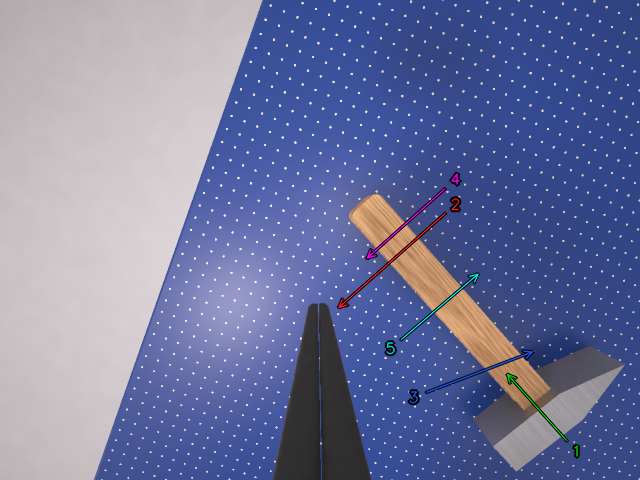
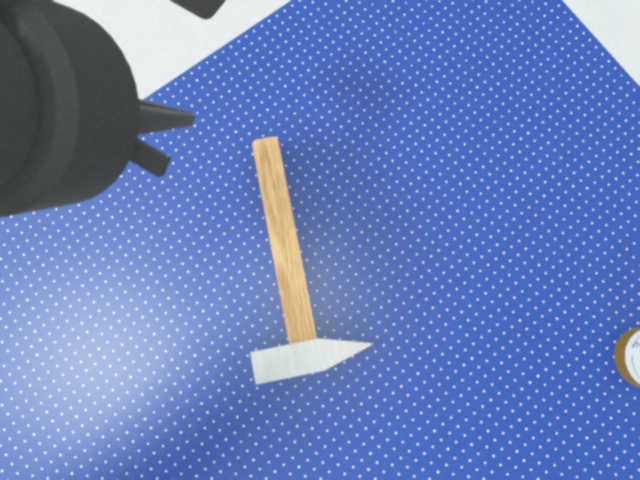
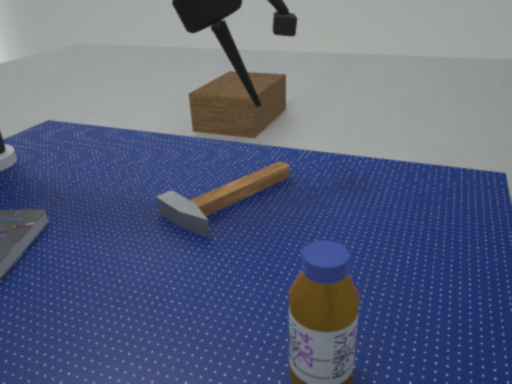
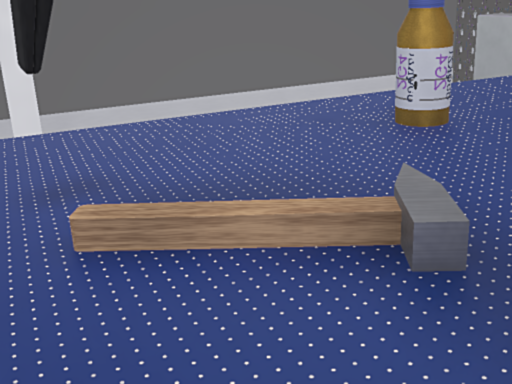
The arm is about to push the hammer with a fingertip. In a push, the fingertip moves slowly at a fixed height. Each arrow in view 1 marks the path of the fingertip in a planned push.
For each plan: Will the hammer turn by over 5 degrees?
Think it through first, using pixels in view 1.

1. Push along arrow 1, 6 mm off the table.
Center of mass: (528, 397)
Path: (566, 440) to (507, 374)
The line of the push goes through the center of mass.
That leaves almost no lever to turn it.
Answer: No
